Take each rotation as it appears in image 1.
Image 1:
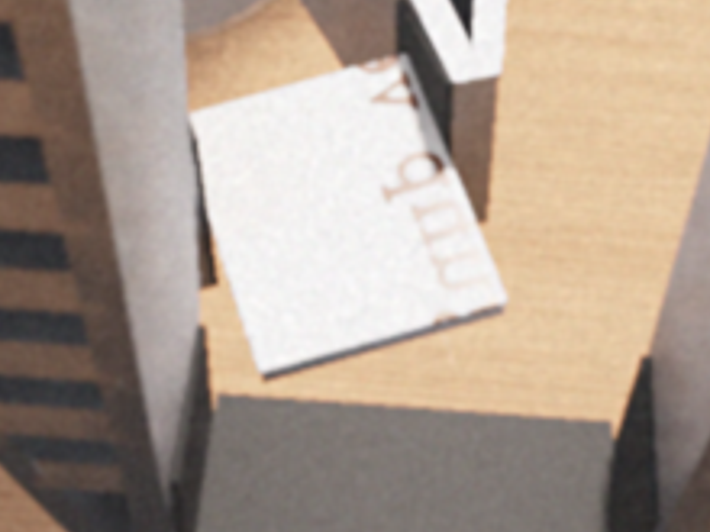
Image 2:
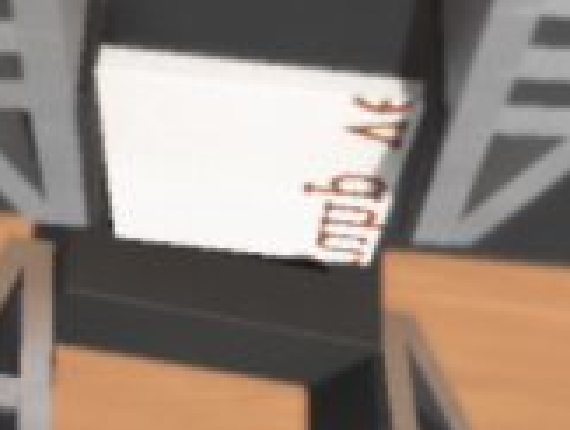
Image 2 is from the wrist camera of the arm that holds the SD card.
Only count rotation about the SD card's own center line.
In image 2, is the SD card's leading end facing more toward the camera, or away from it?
away

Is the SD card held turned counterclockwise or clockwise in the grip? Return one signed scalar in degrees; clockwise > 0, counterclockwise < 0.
-3.8
